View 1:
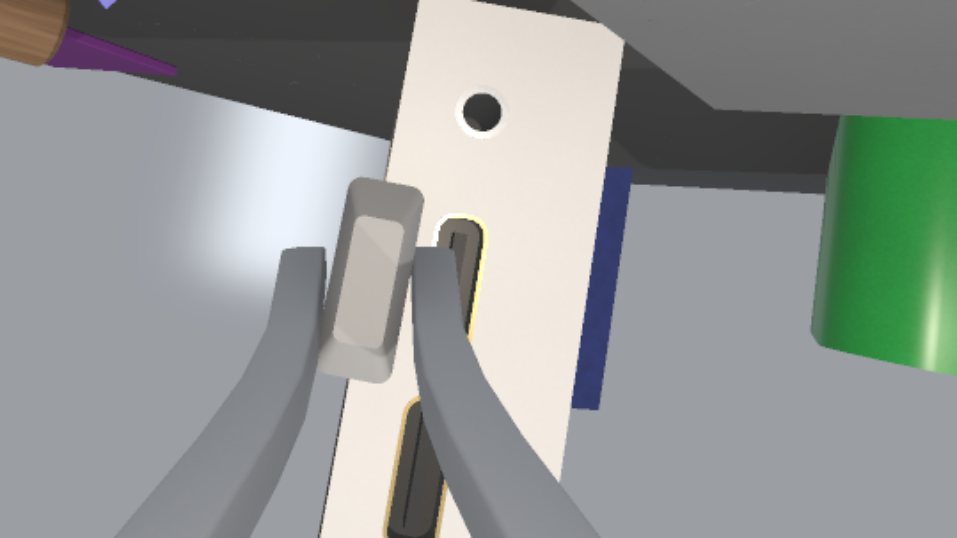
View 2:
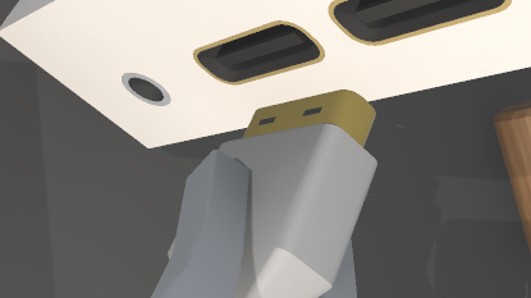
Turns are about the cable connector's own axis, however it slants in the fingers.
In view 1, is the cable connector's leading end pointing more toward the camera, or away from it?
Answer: away

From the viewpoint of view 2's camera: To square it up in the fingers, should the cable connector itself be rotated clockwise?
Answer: no

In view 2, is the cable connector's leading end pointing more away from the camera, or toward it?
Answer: away

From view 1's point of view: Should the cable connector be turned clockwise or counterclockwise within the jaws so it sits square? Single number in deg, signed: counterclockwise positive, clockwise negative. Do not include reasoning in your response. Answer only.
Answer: +11
